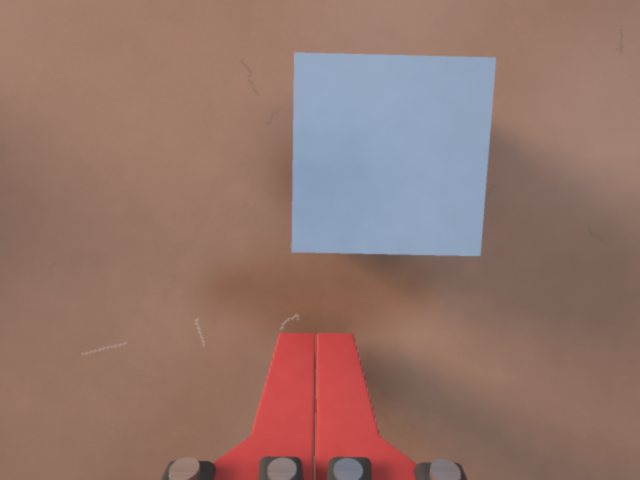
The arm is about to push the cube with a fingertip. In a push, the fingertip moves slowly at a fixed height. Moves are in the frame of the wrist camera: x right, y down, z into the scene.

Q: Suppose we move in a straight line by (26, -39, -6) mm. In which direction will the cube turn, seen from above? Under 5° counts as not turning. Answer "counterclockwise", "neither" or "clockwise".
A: counterclockwise
